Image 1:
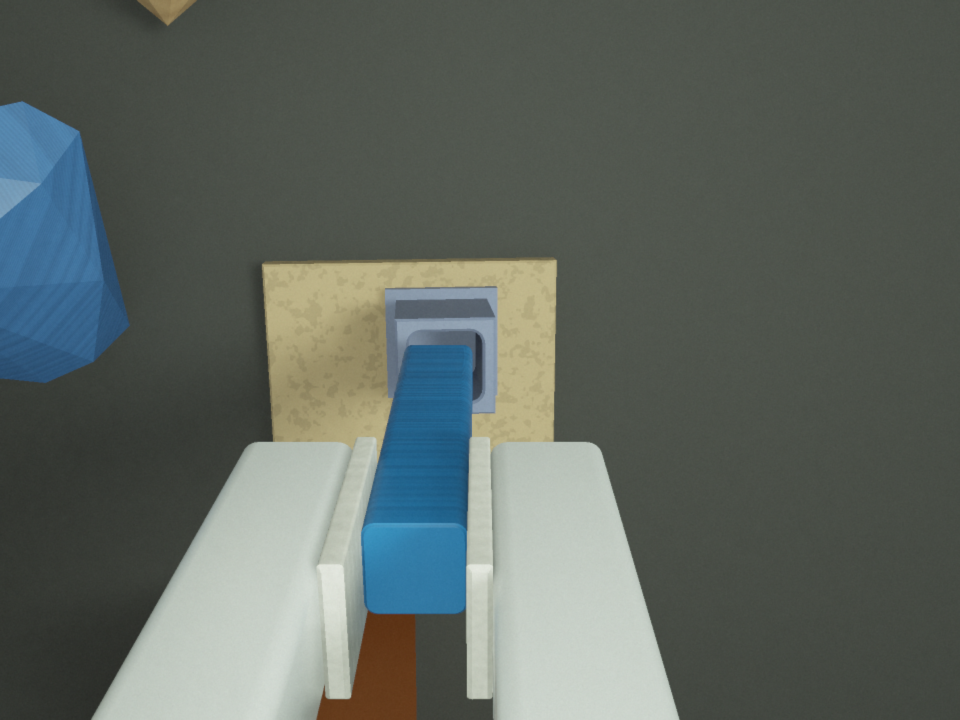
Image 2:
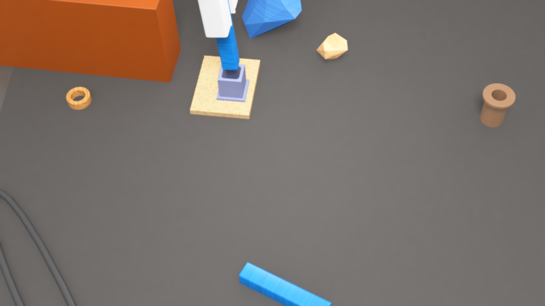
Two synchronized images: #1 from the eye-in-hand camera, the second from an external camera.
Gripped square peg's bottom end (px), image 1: [438, 376]
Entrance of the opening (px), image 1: [446, 367]
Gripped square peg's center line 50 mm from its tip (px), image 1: [419, 535]
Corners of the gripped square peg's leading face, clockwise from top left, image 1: [404, 344], [472, 344], [472, 407], [405, 407]
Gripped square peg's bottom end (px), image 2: [231, 64]
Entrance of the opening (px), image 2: [231, 71]
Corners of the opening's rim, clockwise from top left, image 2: [224, 64], [241, 66], [238, 79], [221, 77]
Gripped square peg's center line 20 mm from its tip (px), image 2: [226, 42]
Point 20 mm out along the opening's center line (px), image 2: [229, 51]
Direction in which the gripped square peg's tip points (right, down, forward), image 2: [0.11, 0.66, 0.74]
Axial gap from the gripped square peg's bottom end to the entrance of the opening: 6 mm
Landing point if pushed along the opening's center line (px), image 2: [231, 70]
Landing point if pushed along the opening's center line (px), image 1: [437, 367]

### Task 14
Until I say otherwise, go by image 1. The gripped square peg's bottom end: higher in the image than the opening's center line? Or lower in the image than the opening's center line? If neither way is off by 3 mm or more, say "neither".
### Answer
neither

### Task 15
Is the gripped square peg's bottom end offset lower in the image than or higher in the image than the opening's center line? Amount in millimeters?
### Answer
0 mm

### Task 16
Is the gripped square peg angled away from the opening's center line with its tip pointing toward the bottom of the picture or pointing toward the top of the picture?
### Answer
Up

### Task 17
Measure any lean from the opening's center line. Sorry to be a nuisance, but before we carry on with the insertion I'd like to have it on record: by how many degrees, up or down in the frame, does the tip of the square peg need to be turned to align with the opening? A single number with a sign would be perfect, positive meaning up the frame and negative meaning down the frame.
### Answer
-5°

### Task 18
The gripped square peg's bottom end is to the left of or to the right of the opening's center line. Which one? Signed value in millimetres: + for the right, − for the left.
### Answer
-1

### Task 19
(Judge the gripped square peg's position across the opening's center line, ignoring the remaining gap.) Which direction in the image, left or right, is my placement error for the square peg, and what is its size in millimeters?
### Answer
Left, 1 mm

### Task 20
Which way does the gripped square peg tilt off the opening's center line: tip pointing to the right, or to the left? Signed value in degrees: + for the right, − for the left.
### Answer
4

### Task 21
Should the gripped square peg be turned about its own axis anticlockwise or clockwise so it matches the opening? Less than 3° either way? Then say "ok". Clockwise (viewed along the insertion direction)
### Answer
ok
